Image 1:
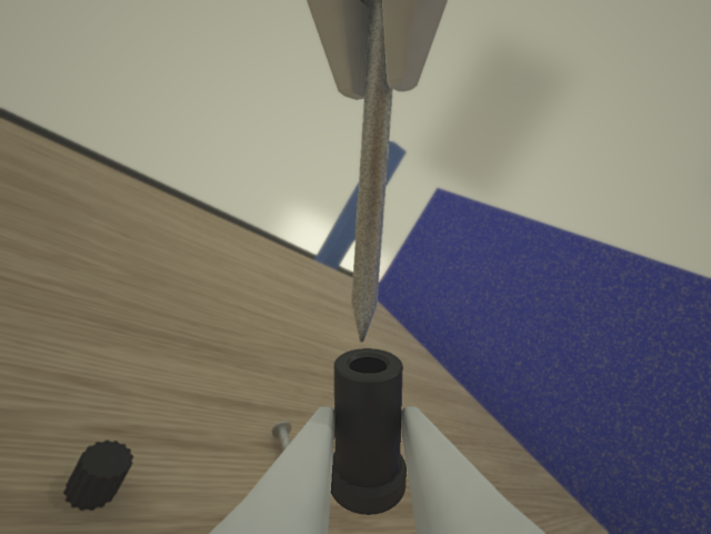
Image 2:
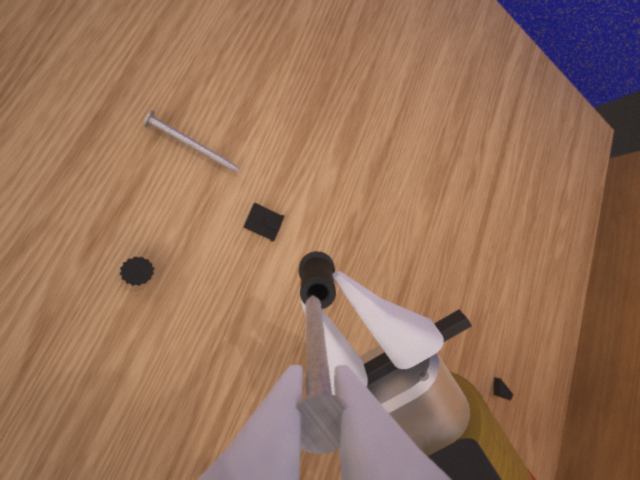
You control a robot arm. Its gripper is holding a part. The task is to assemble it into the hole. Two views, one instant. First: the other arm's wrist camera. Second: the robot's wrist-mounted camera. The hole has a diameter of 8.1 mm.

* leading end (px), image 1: [361, 341]
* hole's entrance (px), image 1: [368, 362]
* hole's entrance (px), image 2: [318, 293]
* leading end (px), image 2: [312, 296]
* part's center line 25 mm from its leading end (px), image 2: [314, 323]
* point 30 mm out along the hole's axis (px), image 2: [320, 333]
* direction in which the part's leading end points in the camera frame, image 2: [-0.05, -0.18, 0.98]
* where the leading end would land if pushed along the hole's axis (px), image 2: [312, 291]
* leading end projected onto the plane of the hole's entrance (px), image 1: [361, 358]
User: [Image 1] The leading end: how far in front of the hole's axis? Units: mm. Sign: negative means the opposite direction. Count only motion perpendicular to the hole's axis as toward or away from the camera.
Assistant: -1.9
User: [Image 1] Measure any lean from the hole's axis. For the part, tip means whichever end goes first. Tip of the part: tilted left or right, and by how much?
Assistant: Left by 3.5°
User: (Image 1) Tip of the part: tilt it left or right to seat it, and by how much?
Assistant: Right by 3.5°
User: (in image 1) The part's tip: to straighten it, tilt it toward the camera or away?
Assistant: Away, by 3.8°.
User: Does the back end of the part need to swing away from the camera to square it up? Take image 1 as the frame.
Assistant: No
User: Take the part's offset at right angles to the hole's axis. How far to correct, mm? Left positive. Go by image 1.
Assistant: -1.5 mm
